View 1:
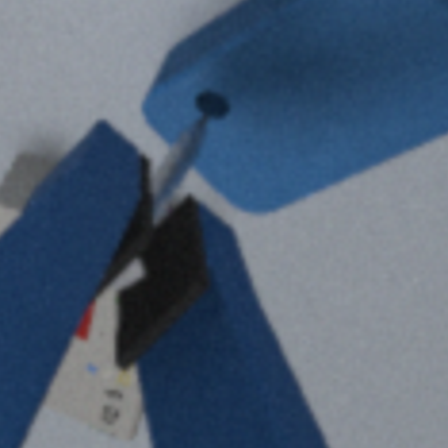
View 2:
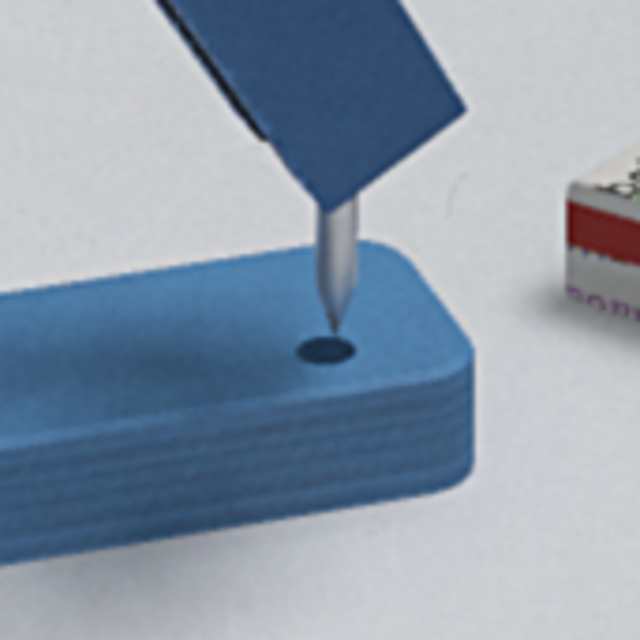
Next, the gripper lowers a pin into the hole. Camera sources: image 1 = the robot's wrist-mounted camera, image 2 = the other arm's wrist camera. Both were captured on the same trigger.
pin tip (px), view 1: [207, 115]
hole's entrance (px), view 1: [212, 105]
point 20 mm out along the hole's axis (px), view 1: [180, 183]
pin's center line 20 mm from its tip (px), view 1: [164, 184]
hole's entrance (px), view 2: [326, 350]
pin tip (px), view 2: [334, 332]
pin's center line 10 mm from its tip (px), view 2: [335, 256]
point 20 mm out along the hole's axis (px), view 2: [320, 184]
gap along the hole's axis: 1.7 mm
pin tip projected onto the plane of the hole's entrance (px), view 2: [335, 346]
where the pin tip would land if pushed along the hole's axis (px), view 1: [209, 109]
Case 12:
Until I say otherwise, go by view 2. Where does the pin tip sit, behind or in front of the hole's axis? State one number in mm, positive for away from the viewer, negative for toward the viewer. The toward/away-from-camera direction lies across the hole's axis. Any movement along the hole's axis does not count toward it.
0.8
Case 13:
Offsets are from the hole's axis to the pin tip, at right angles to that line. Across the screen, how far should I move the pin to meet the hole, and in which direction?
1.0 mm to the left
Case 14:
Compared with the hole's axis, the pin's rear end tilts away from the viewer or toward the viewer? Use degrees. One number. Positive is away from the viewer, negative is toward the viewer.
-7
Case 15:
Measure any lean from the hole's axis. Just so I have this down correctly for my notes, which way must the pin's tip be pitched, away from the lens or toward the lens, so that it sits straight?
Toward
